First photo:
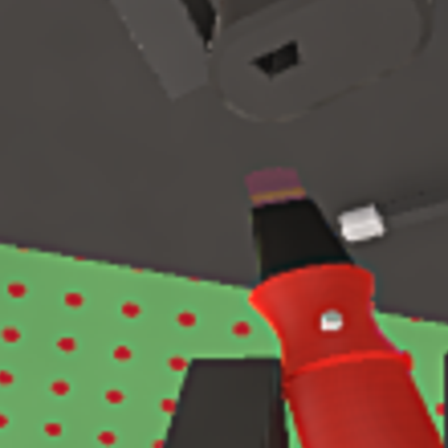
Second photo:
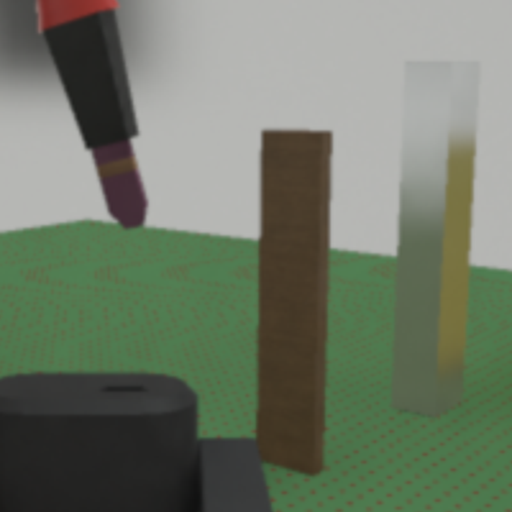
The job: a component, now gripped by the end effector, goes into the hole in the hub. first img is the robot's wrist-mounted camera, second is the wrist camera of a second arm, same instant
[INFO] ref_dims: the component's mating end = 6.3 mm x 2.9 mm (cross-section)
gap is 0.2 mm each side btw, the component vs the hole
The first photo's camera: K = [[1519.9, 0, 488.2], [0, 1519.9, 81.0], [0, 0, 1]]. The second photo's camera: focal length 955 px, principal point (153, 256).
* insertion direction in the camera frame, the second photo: [0.00, 0.99, 0.15]
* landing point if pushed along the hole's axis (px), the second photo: (136, 381)
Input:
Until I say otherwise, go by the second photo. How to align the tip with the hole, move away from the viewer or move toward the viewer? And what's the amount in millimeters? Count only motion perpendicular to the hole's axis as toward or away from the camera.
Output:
3.0 mm toward
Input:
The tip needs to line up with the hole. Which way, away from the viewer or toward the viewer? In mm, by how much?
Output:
3.0 mm toward
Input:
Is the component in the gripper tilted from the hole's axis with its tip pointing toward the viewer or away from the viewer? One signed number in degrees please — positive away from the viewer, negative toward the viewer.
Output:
0
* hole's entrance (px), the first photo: (279, 61)
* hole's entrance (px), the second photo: (123, 387)
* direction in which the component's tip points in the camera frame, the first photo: [-0.29, -0.34, 0.89]
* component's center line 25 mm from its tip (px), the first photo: (301, 263)
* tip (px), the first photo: (266, 174)
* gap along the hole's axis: 23.8 mm
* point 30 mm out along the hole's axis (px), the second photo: (123, 186)
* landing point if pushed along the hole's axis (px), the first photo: (279, 84)
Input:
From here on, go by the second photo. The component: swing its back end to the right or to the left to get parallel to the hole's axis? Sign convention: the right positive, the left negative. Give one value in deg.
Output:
15
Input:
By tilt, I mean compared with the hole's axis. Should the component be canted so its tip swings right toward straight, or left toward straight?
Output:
Left
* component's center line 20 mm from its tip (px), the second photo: (99, 95)
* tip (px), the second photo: (136, 226)
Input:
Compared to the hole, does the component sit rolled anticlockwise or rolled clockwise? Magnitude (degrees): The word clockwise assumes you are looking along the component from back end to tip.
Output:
26° clockwise
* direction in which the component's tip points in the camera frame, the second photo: [0.27, 0.95, 0.15]
